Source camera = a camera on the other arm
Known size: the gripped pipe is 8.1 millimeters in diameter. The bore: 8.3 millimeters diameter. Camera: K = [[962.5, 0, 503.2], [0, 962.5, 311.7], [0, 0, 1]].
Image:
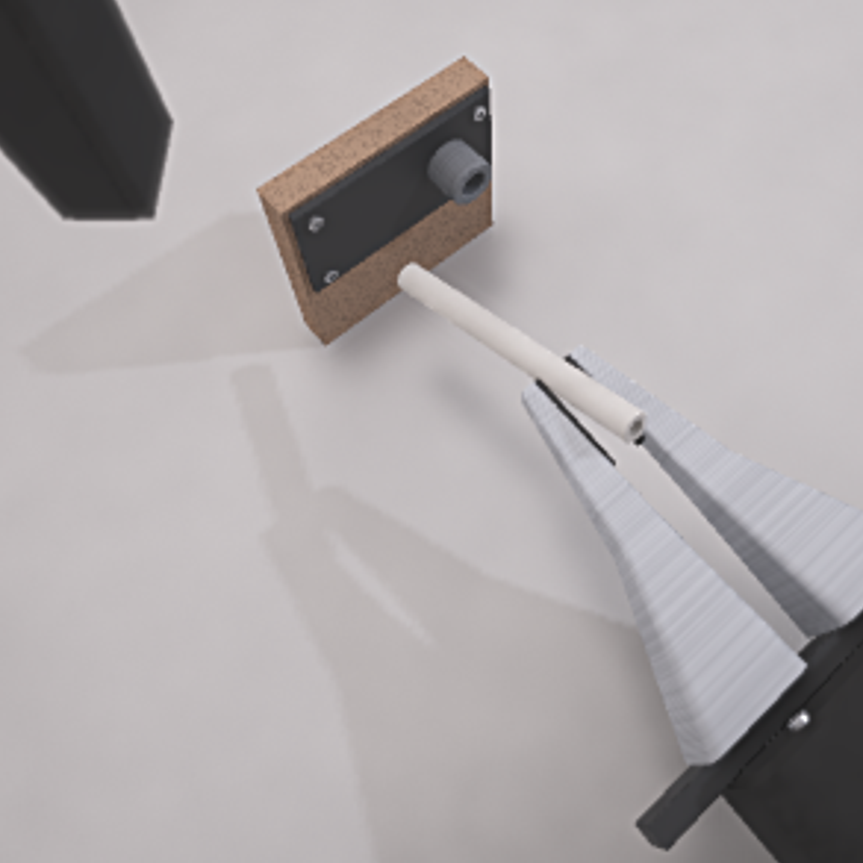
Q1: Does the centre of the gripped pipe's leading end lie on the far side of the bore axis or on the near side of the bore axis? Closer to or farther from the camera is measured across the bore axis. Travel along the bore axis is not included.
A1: near side
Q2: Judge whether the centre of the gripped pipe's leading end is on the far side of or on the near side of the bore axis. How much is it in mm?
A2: near side, 5.8 mm
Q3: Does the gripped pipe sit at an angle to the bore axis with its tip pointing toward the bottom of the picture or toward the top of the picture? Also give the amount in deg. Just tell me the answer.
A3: down, 9°
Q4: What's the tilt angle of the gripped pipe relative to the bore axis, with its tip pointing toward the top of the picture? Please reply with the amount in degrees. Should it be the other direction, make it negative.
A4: -9
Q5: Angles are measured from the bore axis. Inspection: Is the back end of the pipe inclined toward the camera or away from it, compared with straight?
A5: The back end is inclined 16° toward the camera.
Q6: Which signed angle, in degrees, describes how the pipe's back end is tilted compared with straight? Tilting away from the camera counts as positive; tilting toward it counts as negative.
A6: -16°
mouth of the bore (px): (474, 185)
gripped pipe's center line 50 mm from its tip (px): (529, 357)
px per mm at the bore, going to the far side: 1.7
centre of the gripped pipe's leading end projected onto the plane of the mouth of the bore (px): (391, 258)
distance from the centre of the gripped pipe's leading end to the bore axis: 32.4 mm
